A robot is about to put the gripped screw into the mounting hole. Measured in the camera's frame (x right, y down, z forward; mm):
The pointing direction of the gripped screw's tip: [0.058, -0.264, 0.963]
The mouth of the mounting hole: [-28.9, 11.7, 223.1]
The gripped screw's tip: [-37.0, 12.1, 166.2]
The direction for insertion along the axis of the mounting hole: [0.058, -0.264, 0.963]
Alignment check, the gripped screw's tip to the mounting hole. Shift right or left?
right
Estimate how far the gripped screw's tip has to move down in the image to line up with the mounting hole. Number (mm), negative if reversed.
14.7
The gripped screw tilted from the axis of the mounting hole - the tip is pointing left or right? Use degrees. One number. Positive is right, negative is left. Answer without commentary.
0
